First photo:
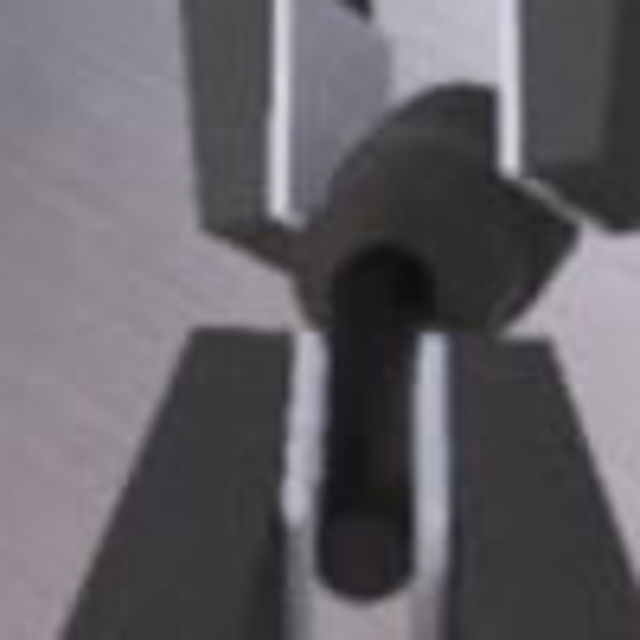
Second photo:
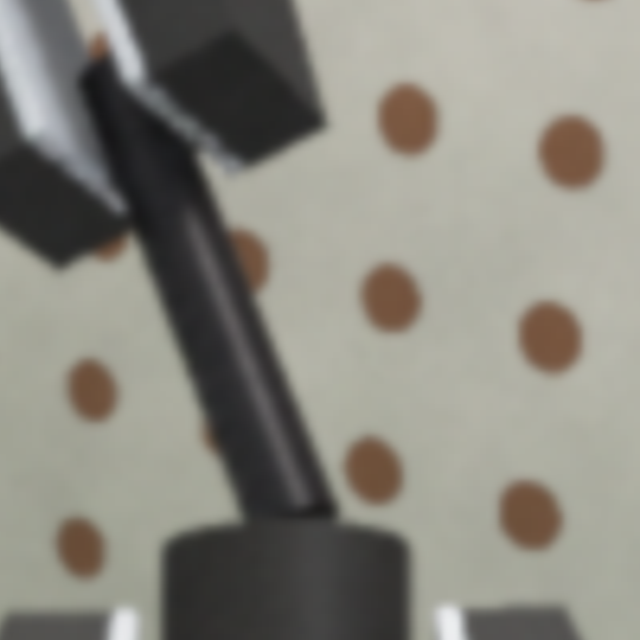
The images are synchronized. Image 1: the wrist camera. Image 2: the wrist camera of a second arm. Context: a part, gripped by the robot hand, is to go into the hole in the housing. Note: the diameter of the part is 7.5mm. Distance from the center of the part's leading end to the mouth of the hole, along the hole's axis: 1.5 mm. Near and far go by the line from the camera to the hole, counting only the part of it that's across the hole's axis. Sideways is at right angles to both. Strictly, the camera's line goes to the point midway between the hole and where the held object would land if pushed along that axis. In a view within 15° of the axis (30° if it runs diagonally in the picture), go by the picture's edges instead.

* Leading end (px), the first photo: (372, 285)
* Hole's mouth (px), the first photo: (390, 287)
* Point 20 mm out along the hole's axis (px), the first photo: (301, 389)
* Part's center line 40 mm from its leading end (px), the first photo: (365, 532)
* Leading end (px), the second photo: (296, 526)
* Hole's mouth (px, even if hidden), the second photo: (286, 548)
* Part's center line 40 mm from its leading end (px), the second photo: (133, 109)
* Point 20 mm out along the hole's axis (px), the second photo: (284, 305)
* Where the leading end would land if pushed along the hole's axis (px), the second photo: (296, 545)
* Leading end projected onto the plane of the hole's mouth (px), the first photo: (378, 278)
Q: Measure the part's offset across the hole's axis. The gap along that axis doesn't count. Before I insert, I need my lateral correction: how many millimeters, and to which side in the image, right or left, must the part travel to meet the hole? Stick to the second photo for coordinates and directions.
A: 1 mm, left
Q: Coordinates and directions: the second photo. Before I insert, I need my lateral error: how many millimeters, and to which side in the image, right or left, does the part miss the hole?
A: 1 mm, right
